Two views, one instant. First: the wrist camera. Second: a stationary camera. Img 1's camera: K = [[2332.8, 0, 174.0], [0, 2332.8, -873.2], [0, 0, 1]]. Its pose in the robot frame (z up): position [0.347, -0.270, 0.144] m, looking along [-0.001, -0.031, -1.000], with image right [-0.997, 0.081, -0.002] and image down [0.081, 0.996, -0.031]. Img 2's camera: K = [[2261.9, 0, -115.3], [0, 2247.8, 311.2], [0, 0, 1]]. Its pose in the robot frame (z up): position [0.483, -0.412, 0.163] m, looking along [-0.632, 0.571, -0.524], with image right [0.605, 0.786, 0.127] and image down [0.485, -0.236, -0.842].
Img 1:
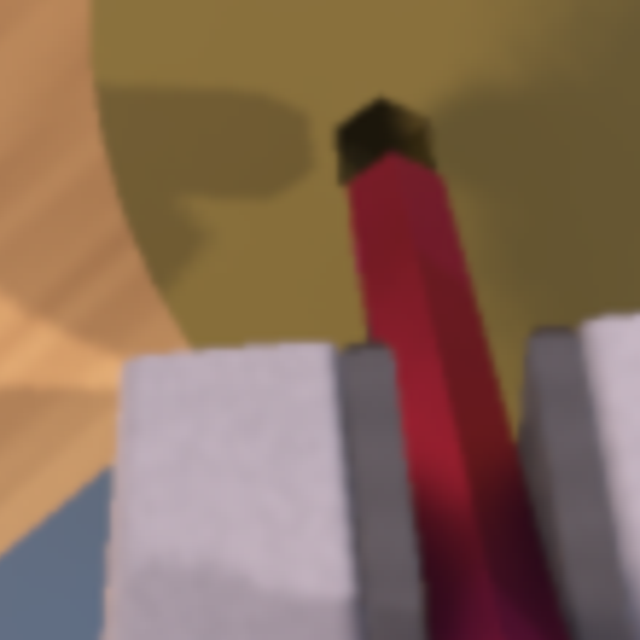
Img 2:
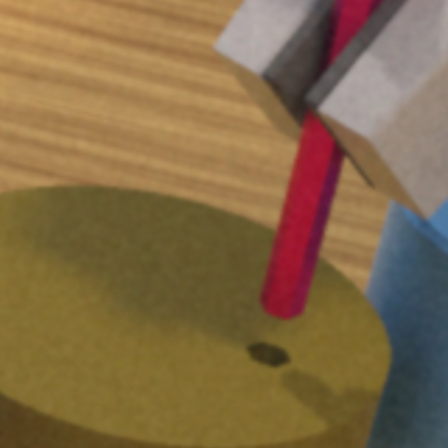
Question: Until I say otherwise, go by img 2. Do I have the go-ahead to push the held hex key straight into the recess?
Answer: Yes. It's lined up and straight, so push it straight in.
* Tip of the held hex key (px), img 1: (396, 206)
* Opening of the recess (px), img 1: (385, 152)
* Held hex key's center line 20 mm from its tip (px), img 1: (443, 418)
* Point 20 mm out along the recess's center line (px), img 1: (426, 340)
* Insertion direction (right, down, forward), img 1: [0.00, 0.03, 1.00]
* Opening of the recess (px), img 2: (268, 354)
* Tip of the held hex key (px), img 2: (280, 309)
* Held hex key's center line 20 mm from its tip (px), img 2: (318, 164)
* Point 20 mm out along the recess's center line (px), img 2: (305, 212)
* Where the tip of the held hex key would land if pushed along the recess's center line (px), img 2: (268, 354)
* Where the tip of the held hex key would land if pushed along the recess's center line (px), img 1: (385, 152)
